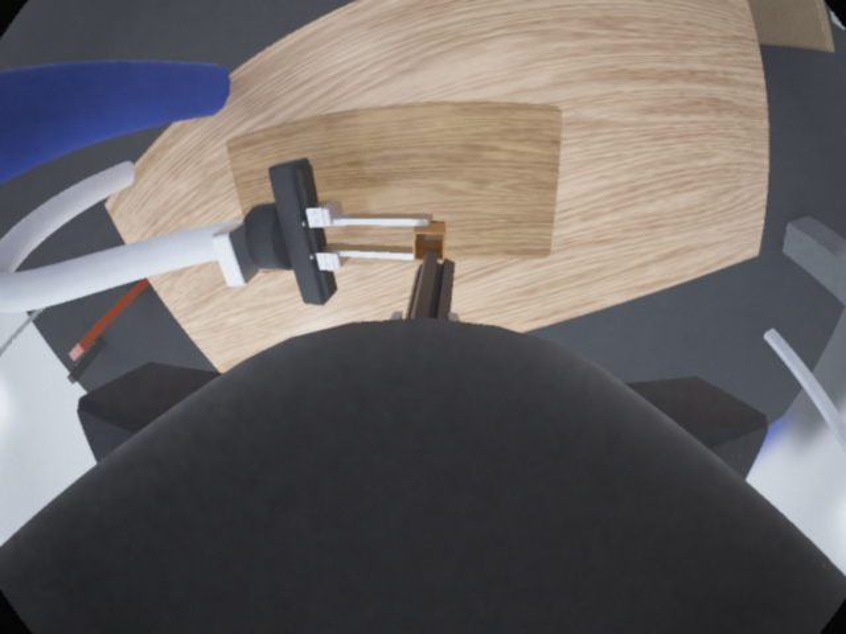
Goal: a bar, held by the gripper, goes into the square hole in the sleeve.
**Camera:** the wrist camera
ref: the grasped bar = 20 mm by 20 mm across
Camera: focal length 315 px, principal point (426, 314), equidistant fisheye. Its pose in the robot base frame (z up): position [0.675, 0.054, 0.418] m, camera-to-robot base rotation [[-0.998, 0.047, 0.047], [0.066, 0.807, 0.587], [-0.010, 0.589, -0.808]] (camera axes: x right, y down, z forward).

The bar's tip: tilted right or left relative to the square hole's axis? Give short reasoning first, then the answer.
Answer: Tip at (435, 266)
30 mm back along its center line: (430, 295)
If it were straight, that would be at (435, 290)
The difference has a component of 5.5 px left
At about 1.66 px/mm, that's 5.5 / 1.66 = 3.3 mm
Its rear end leans asin(3.3 / 30) = 6° that way, so its tip points right
Answer: right
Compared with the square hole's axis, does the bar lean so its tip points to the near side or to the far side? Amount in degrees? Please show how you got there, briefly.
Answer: If it were straight, the bar would be seen about 29° from end-on
It's seen about 37° from end-on
Its rear end leans 37 - 29 = 8° to the far side, so its tip points to the near side
Answer: near side, 8 degrees
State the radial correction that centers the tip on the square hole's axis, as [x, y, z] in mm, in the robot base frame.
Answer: [4.2, -0.3, 0.0]
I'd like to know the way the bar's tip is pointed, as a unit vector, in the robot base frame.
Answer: [-0.12, -0.15, -0.98]
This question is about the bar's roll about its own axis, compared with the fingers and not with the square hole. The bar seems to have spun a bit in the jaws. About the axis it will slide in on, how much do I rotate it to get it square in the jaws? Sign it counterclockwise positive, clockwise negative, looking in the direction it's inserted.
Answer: 24°
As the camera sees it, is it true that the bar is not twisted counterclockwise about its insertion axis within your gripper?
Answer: Yes
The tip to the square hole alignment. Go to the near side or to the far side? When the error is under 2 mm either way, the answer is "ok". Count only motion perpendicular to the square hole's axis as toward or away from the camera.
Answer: ok
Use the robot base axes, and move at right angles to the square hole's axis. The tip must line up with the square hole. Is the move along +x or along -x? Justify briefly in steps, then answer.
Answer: Move right ≈ -4.2 mm, along [-1.00, 0.05, 0.00]
Move to the far side ≈ -0.1 mm, along [0.05, 1.00, -0.02]
x: -4.2 × -1.0 + -0.1 × 0.05 = 4.2 mm
Answer: +x
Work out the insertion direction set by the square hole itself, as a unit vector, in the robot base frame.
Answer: [-0.01, -0.02, -1.00]
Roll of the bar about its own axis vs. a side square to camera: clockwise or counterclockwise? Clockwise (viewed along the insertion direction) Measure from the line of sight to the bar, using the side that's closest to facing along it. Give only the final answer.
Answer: clockwise
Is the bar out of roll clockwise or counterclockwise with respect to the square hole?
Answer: clockwise
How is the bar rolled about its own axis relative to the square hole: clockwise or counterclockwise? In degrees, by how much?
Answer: clockwise, 24 degrees
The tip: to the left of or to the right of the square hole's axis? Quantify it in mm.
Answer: right, 4.2 mm
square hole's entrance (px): (429, 247)
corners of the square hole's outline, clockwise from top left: (415, 233), (444, 234), (442, 259), (415, 259)
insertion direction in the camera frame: [0.01, -0.61, 0.80]
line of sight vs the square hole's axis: 25 degrees
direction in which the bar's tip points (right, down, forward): [0.12, -0.71, 0.70]
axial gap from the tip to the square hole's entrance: 31.0 mm
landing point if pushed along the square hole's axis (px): (434, 247)
